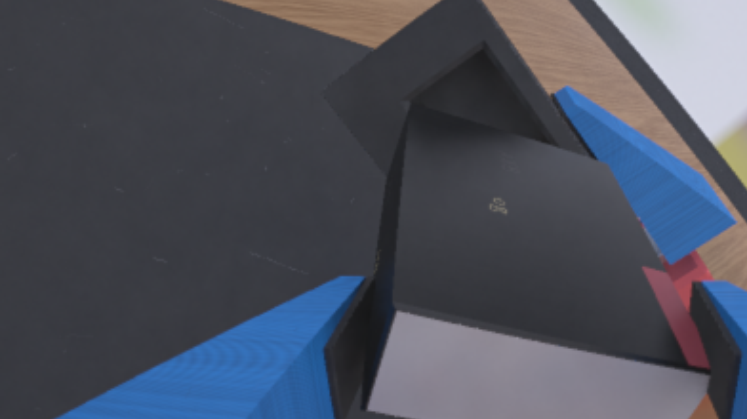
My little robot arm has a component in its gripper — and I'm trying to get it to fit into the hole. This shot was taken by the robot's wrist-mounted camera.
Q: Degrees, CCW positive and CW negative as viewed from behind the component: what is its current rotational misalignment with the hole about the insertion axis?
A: 34.8°
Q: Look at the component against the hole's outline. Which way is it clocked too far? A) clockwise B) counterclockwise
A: B
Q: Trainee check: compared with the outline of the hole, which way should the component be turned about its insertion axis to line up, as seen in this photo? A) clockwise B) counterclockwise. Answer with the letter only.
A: A
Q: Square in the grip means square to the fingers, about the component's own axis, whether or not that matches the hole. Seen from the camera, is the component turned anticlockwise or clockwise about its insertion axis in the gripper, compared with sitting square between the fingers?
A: Clockwise
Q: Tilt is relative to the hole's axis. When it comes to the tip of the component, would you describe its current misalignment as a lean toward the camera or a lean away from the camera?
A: Toward
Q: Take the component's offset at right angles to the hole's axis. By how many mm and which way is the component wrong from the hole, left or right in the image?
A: 1.9 mm left
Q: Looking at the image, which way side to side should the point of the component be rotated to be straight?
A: Right
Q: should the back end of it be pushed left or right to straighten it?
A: left
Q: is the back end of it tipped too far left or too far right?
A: right
